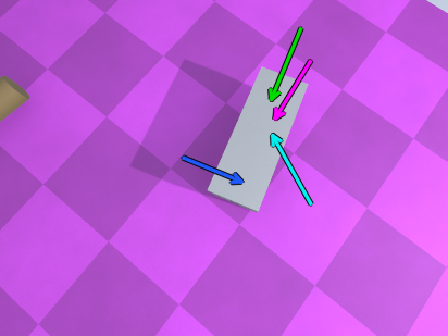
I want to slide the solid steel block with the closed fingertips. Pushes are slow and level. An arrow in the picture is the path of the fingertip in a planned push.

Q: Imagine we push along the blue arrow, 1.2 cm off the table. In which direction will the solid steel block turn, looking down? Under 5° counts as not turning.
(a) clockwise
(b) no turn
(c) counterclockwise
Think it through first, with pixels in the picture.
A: The push goes from [183, 157] to [241, 181].
In the picture, it goes mostly right.
The center of mass is at [259, 143].
The push's line passes below the center of mass.
Pushing right, below the center of mass, turns it counterclockwise.
Answer: c
